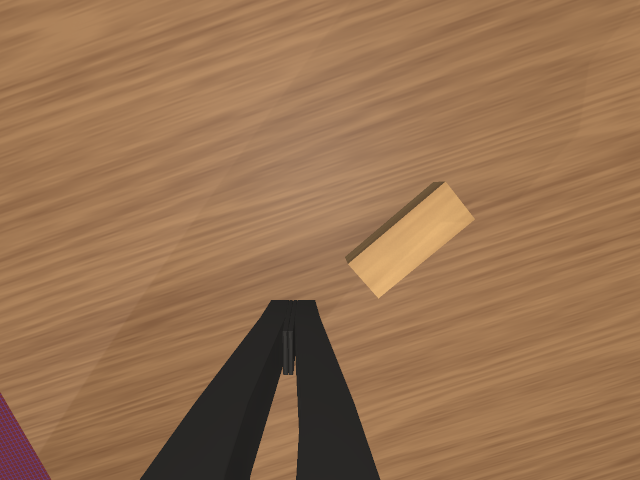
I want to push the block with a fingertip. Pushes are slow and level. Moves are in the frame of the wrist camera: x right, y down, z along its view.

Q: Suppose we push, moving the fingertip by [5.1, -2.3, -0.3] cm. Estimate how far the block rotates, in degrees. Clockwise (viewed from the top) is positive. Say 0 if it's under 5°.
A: -19

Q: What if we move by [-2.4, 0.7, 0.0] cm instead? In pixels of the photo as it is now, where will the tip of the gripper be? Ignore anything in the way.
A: [247, 331]

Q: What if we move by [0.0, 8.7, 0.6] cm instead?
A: [294, 475]
